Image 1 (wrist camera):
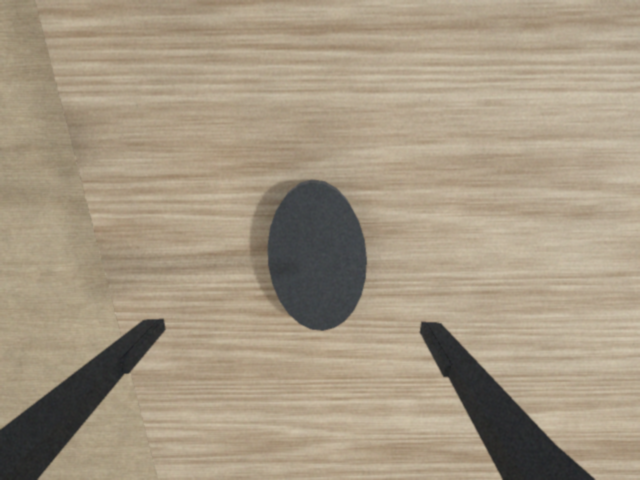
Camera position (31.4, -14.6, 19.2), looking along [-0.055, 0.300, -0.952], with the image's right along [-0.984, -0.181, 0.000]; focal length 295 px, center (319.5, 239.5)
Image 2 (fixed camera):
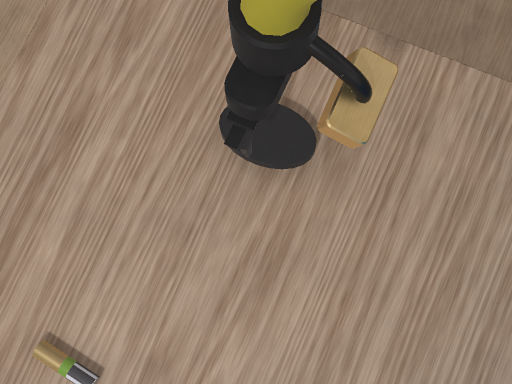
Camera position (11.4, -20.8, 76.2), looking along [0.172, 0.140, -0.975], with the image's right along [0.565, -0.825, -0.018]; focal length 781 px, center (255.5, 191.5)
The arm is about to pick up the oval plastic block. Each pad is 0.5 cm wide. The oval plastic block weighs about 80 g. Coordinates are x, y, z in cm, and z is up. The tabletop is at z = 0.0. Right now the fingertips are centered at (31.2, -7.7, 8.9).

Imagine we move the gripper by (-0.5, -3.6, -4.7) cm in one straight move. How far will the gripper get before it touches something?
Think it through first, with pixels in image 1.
Path of the gripper's tip: (292, 325) to (320, 215)
Height above the table: 8.9 cm to 4.2 cm
Nothing is in the way.
Answer: All the way

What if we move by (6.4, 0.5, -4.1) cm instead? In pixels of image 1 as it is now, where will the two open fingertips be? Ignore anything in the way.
(80, 267) and (274, 270)

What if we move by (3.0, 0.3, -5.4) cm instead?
(159, 265) and (338, 267)
